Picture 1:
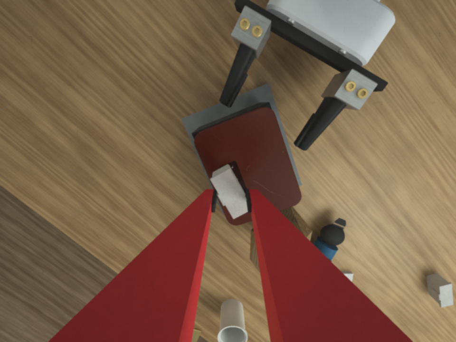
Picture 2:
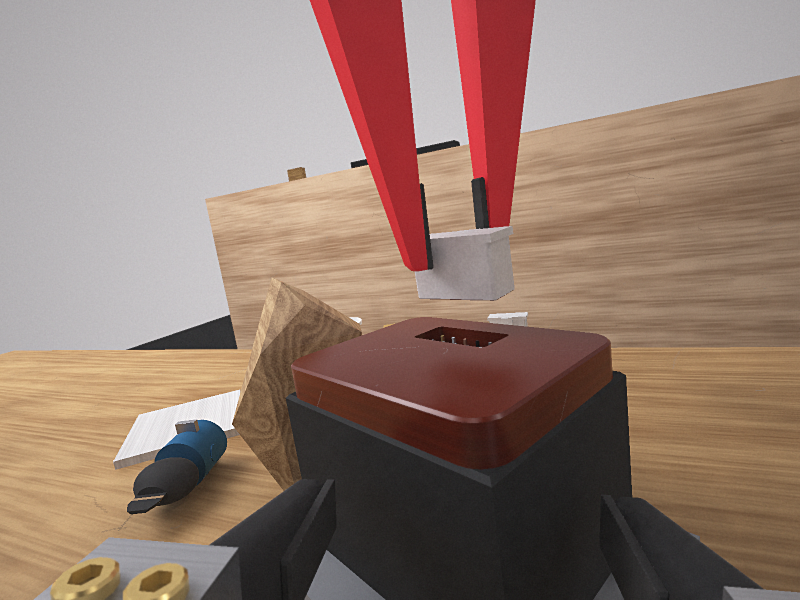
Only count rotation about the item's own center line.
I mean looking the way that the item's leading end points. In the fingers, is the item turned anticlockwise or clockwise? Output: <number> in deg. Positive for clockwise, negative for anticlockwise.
-28.5

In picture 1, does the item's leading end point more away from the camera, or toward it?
away
